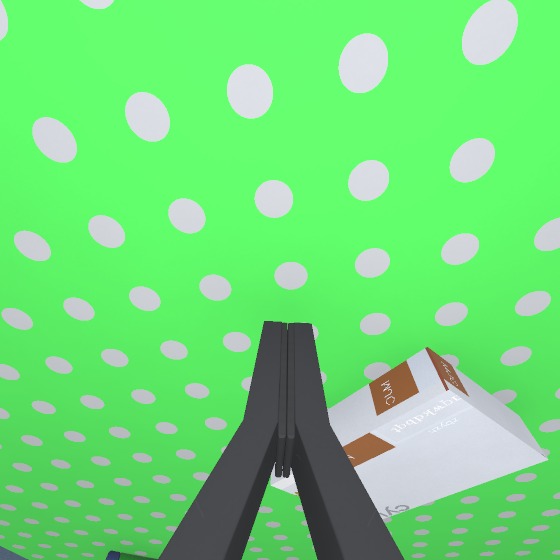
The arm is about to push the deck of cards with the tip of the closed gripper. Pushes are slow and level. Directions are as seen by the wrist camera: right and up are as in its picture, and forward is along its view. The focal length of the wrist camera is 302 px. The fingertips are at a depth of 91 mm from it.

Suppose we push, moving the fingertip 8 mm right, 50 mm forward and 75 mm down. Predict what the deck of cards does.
It slides, and turns counterclockwise by about 25° (seen from above).

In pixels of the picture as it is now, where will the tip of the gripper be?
[300, 482]

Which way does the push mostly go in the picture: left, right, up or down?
down

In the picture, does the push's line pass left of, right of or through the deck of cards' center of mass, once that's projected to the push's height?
Left of it

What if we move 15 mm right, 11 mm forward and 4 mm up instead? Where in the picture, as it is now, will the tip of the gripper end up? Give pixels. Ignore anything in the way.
[329, 323]

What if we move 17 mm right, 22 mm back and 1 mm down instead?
[362, 366]

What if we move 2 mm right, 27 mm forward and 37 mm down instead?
[290, 422]

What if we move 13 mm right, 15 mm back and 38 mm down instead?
[339, 509]

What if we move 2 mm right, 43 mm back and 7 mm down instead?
[307, 447]

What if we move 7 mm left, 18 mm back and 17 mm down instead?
[258, 428]
